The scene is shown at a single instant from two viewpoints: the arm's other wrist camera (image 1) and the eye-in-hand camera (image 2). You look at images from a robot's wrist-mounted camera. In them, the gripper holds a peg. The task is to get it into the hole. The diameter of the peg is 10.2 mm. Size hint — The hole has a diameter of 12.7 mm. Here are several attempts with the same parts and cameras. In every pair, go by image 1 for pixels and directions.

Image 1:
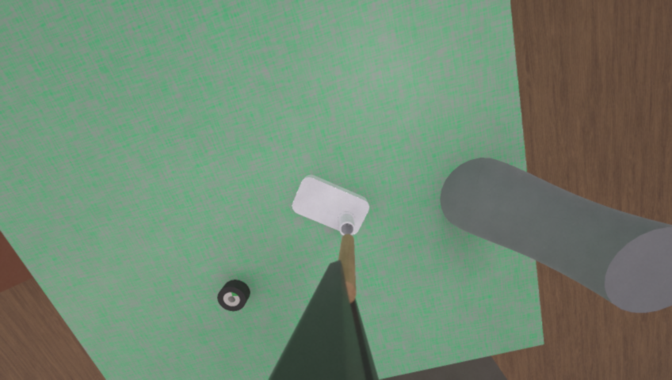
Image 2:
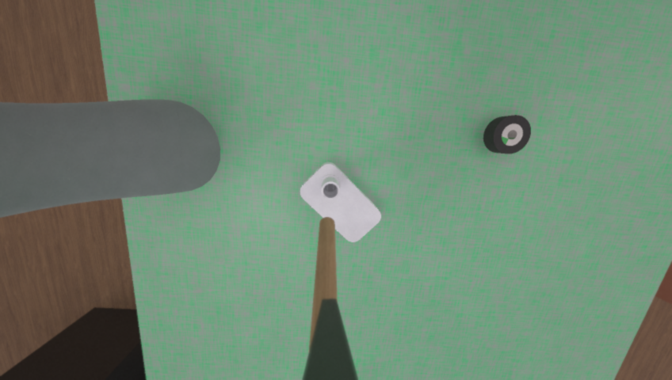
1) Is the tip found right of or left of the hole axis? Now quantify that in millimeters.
0.3 mm left
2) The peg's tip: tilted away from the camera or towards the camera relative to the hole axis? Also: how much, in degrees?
11° away
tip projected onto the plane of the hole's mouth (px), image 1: (346, 218)
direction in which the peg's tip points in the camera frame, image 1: [0.07, -0.06, 1.00]
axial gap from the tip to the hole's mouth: 46.8 mm

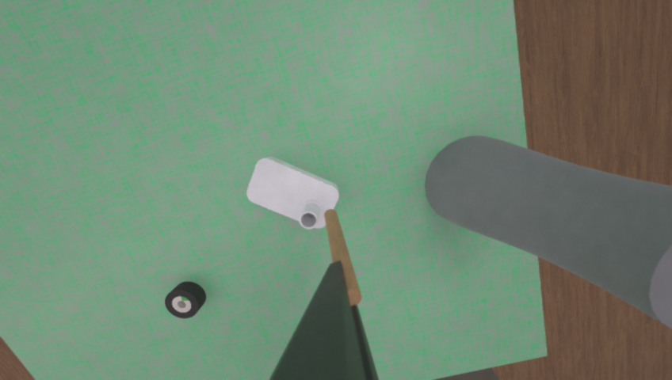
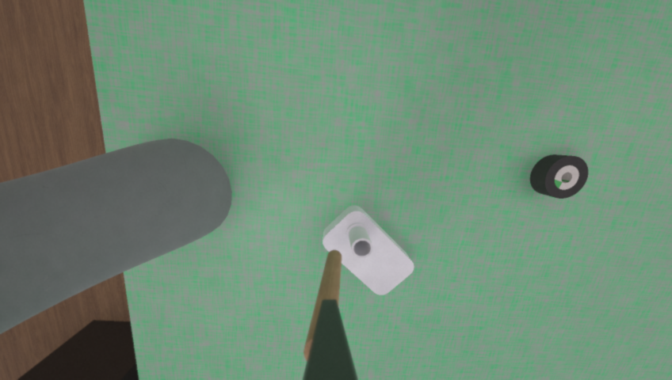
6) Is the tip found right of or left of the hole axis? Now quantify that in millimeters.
16.3 mm right
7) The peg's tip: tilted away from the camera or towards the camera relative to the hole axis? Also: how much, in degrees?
4° towards
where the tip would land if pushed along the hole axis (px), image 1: (331, 210)
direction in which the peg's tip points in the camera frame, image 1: [-0.13, -0.34, 0.93]
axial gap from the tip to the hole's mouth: 9.8 mm

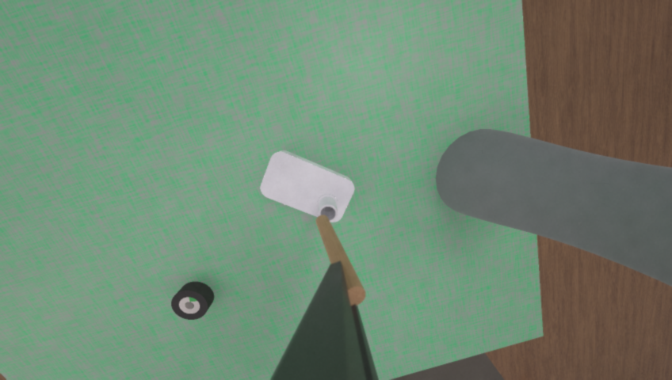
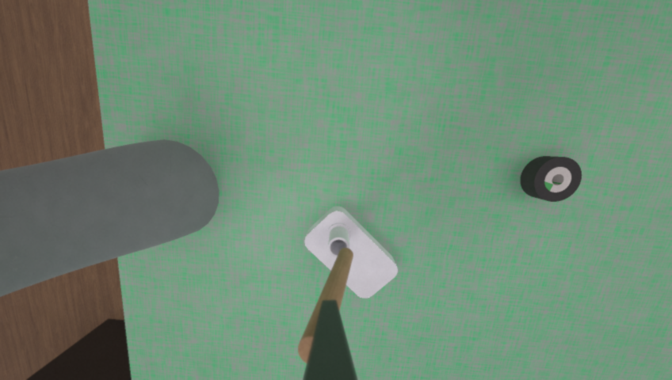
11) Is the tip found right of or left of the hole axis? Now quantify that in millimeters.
4.8 mm left
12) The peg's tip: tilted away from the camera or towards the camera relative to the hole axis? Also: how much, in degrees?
2° towards
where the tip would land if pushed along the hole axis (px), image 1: (322, 215)
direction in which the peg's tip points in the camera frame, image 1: [-0.23, -0.28, 0.93]
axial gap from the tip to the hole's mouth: 10.6 mm

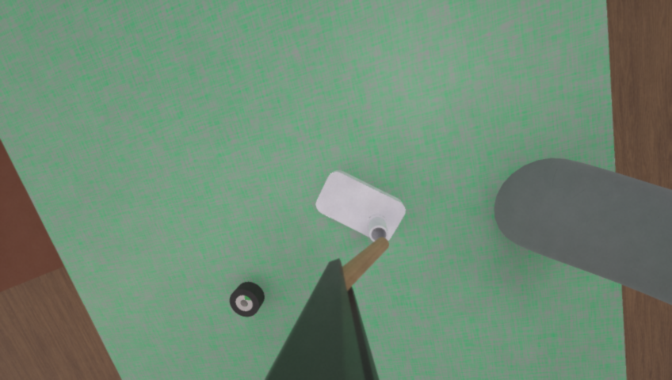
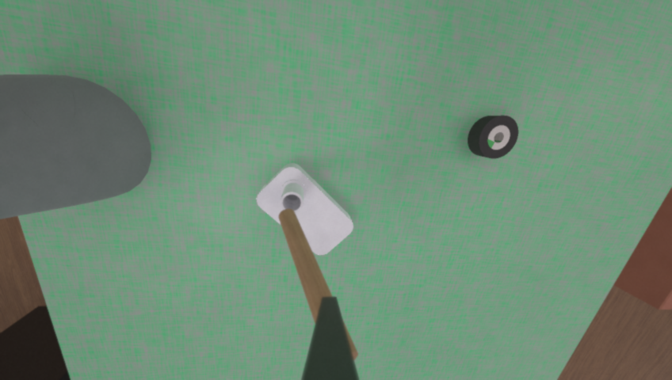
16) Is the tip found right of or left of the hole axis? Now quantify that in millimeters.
1.8 mm right
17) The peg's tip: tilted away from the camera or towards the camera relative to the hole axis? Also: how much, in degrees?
11° away
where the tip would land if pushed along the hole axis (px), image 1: (380, 233)
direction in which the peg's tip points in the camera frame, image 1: [0.48, -0.05, 0.88]
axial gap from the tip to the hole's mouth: 20.1 mm
